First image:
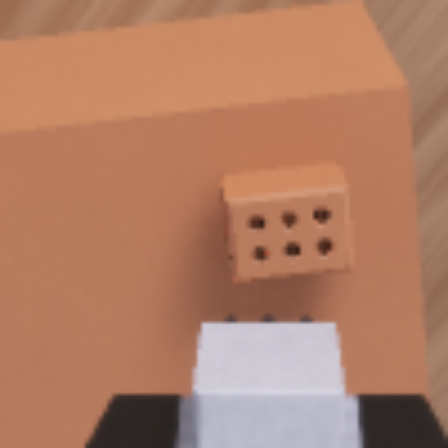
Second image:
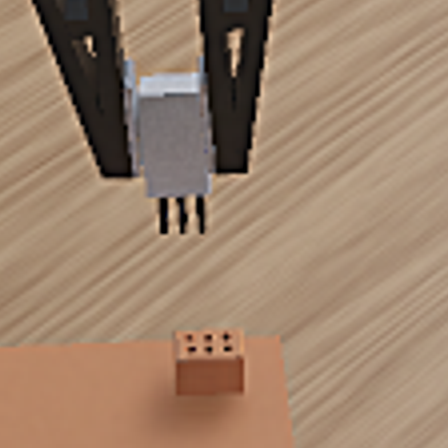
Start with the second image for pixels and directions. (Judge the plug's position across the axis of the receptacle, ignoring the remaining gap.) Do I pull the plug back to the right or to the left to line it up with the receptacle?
right

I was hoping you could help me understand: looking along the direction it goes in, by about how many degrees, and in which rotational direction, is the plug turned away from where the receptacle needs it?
6° clockwise

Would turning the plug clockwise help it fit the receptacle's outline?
No.

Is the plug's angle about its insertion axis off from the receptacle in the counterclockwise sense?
No.

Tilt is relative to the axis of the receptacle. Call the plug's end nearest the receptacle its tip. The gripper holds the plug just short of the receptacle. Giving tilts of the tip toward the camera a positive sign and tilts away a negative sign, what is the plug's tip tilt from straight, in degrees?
+7°

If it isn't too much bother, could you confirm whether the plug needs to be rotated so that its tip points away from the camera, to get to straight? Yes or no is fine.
Yes

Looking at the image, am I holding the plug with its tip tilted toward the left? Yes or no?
No
